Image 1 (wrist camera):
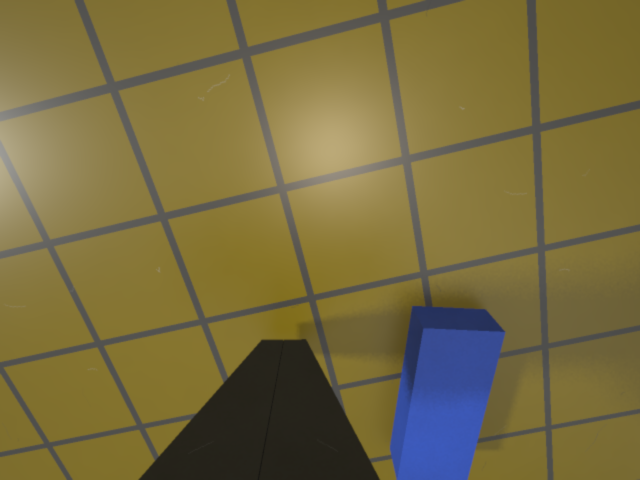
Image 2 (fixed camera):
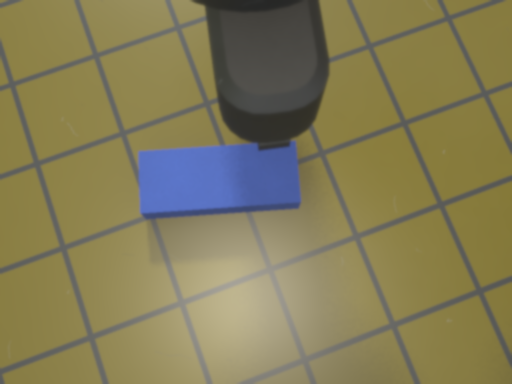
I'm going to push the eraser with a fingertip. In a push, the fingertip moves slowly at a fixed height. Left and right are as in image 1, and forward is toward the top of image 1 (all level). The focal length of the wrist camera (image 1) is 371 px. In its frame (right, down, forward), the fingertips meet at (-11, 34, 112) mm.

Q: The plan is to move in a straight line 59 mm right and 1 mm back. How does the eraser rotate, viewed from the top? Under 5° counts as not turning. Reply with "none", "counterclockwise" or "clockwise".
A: clockwise
